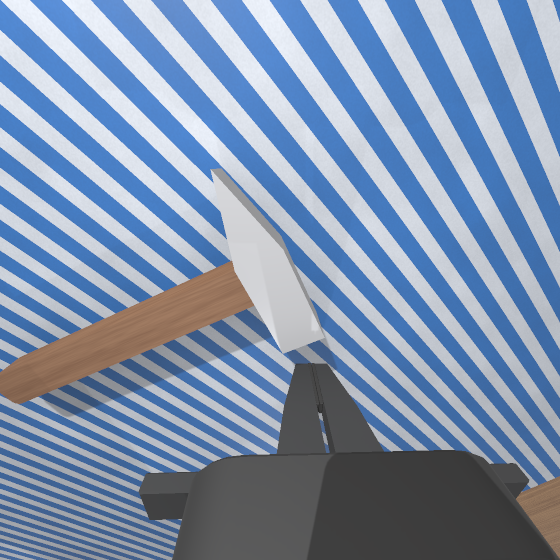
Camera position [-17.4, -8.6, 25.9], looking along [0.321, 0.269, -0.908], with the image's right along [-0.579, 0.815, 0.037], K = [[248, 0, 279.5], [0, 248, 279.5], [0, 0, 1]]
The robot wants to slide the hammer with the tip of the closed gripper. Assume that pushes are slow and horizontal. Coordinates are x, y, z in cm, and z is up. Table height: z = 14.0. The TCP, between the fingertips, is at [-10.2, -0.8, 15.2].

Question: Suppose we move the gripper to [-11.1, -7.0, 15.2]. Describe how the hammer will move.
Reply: It slides, and turns clockwise by about 25° (seen from above).

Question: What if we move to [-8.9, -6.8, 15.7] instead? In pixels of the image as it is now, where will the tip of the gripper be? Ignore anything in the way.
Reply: [203, 340]

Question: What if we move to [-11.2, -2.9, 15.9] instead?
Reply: [293, 346]

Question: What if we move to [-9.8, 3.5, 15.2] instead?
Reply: [362, 399]

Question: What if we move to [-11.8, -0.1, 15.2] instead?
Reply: [338, 353]
